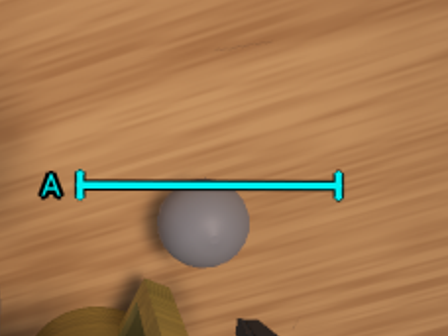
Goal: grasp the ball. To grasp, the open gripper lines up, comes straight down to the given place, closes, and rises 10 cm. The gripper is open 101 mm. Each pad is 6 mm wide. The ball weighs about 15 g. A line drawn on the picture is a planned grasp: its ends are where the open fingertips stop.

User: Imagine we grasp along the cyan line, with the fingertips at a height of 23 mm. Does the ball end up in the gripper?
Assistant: No.
